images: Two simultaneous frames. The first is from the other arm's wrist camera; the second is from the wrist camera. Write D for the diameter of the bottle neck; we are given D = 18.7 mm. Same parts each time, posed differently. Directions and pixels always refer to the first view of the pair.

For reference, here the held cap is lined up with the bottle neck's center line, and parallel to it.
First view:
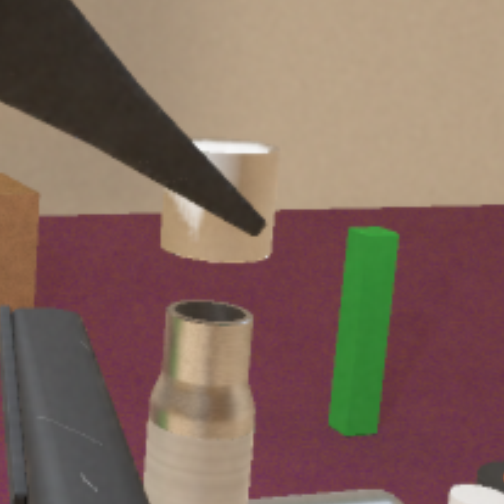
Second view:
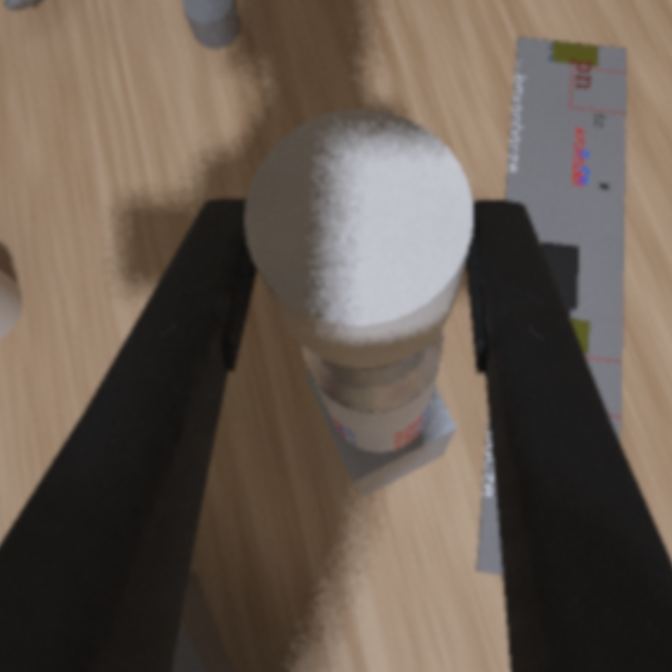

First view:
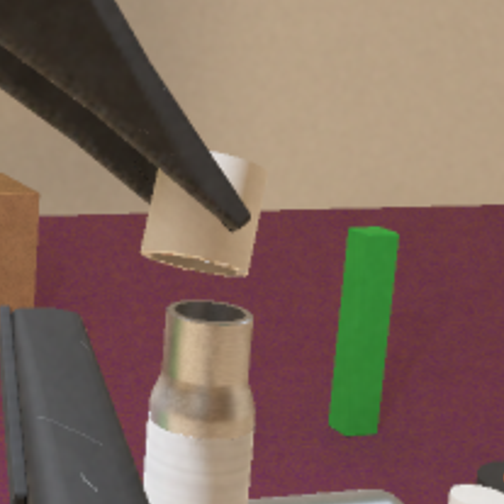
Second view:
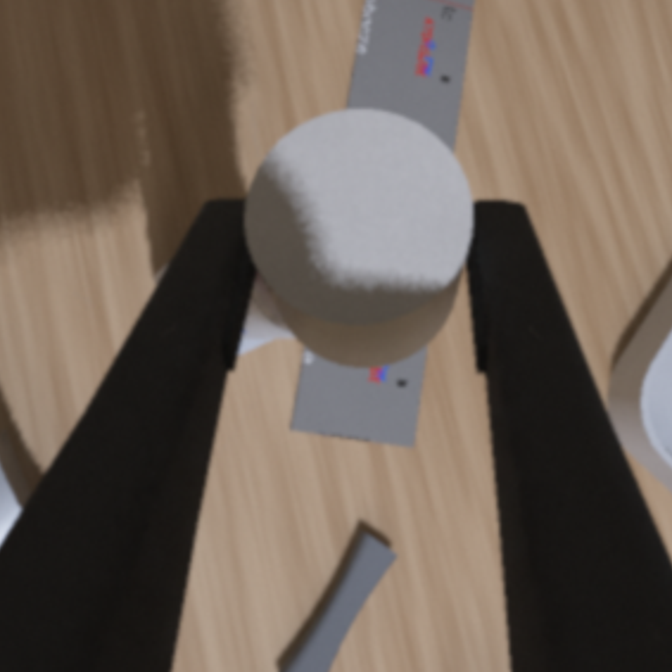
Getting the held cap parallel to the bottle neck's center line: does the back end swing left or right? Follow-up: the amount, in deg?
7° left
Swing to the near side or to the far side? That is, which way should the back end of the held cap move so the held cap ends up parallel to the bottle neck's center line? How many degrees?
21° to the near side

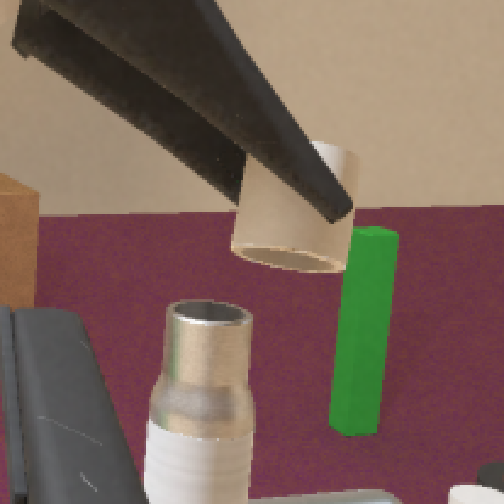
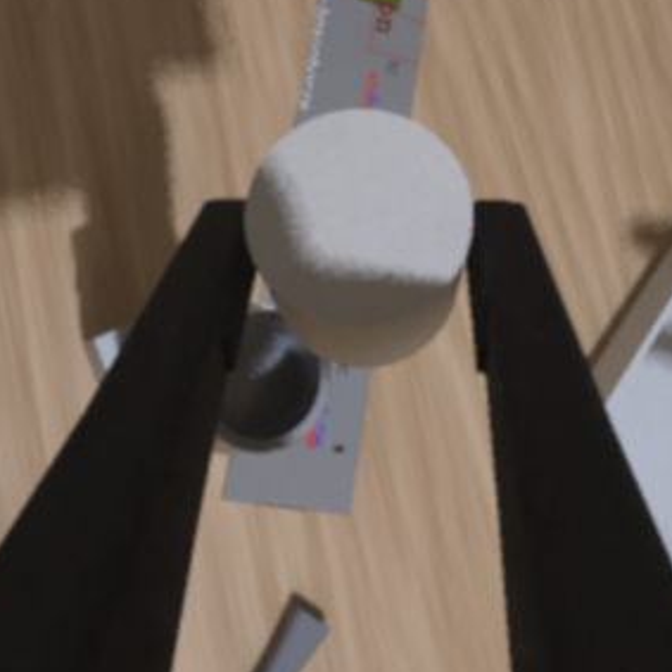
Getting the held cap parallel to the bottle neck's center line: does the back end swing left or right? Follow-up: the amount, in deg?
5° left
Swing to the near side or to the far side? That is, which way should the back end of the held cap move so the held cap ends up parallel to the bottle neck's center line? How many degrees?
23° to the near side

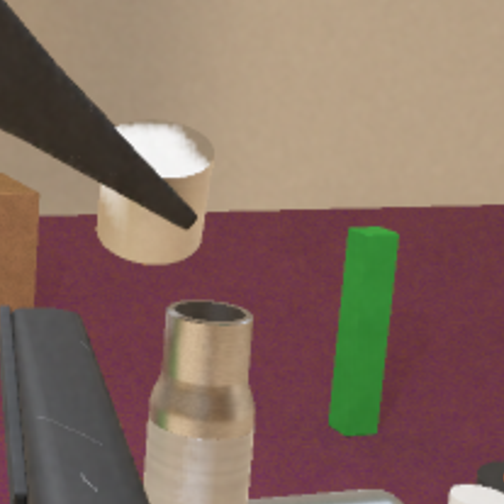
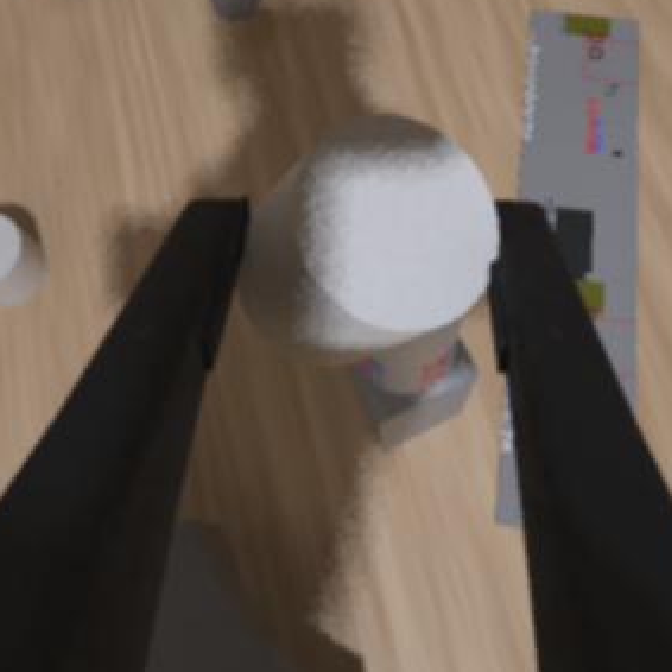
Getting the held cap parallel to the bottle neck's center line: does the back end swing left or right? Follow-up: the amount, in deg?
3° left
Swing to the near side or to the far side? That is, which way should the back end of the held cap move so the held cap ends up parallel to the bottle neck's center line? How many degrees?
24° to the far side
